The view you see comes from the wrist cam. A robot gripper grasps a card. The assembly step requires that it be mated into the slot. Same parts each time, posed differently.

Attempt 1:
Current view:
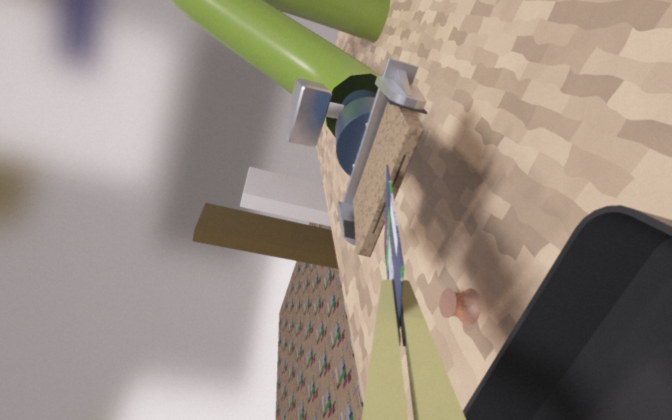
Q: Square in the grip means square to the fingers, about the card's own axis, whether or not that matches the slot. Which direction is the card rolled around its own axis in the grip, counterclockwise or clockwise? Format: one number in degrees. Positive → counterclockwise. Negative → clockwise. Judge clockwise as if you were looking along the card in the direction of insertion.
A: 0.0
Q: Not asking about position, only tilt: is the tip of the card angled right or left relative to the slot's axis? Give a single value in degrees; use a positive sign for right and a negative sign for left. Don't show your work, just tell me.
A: 2.3
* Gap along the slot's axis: 4 mm

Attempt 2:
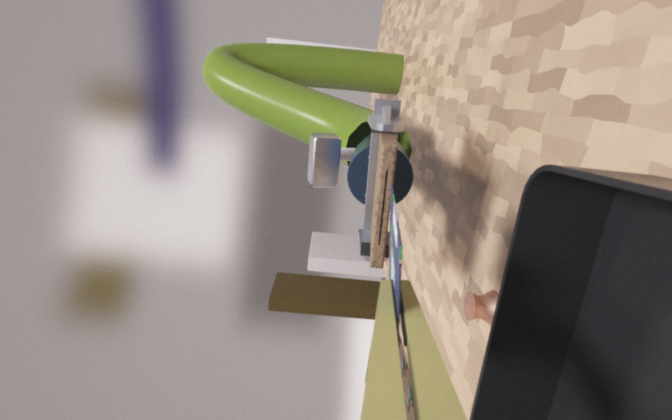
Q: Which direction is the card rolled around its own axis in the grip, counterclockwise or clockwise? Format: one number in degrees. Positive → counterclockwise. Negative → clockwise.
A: -0.3
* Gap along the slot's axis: 28 mm

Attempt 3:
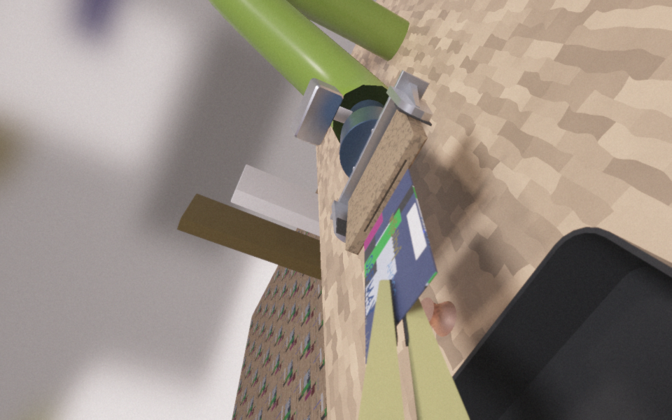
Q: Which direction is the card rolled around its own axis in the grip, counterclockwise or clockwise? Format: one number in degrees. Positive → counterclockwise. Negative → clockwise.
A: -25.9
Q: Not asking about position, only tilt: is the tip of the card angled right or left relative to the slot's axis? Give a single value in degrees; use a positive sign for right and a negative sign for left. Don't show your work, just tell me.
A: -0.1
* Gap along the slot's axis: 12 mm

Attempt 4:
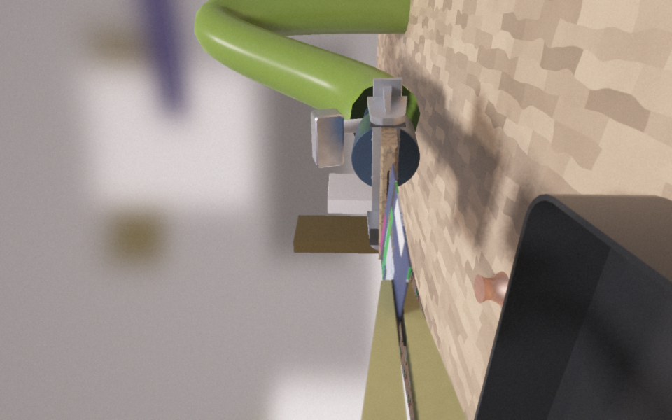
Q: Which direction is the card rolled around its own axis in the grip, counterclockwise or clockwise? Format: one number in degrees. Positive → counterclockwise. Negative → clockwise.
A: -5.7
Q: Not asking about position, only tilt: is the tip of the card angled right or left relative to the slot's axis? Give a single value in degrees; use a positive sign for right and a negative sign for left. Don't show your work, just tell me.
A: -2.8
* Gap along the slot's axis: 23 mm

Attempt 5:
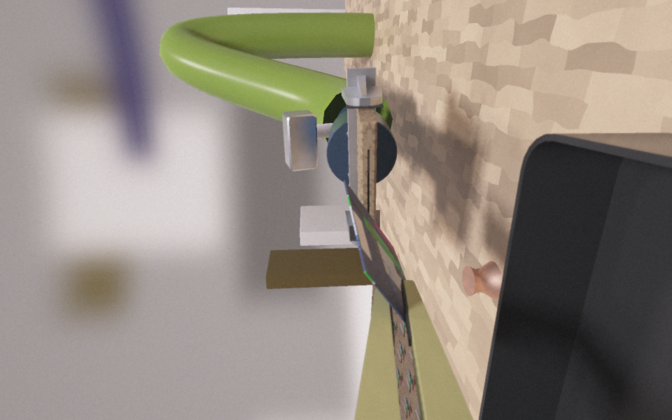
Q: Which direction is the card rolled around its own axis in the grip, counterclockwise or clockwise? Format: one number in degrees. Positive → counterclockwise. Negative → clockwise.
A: 32.1
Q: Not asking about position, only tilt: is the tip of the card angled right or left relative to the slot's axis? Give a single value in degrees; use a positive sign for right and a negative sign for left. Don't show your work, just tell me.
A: -5.2
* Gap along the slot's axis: 15 mm

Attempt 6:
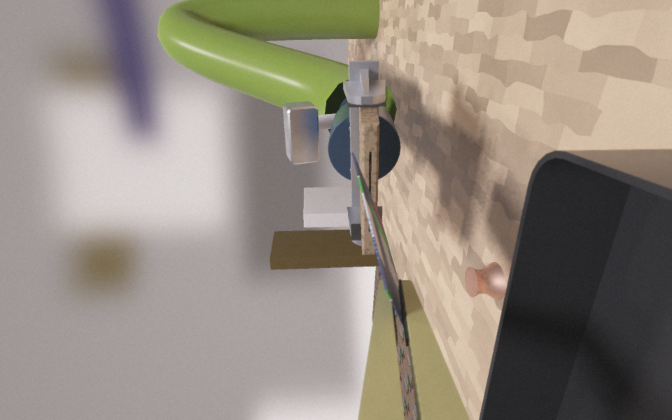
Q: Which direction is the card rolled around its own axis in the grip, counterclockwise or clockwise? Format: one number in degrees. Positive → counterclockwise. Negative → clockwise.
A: 17.8
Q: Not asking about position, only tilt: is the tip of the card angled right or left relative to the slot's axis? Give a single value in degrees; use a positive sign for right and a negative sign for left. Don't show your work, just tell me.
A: -6.3
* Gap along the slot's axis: 10 mm

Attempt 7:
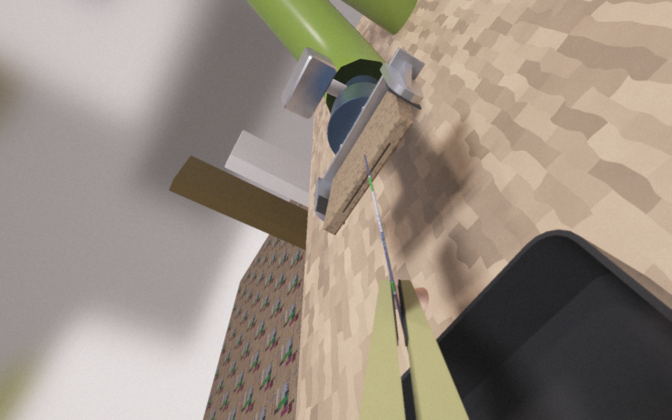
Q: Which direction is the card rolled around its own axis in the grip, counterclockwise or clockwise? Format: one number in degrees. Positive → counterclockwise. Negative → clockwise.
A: 11.4
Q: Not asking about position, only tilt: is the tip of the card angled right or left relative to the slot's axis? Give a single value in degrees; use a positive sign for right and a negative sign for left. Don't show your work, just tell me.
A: -7.9
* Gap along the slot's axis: 13 mm

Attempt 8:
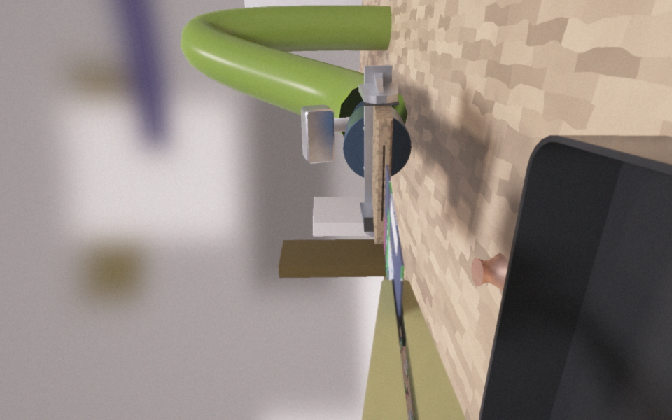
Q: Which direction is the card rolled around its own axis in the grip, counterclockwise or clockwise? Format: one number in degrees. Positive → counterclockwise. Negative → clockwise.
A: 0.0
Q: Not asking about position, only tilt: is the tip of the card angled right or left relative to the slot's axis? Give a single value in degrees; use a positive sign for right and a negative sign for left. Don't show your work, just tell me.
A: 0.0
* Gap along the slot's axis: 29 mm
